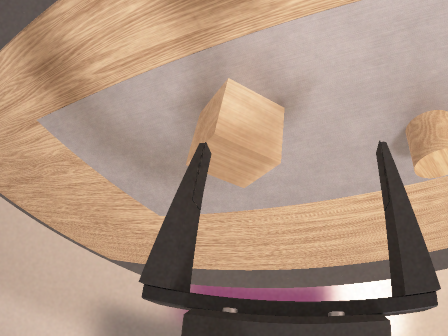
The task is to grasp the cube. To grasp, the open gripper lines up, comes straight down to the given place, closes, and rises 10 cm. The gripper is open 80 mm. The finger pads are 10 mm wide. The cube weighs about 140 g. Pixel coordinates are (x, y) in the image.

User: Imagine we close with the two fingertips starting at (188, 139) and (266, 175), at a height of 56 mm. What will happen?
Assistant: It's held firmly, and lifts cleanly.
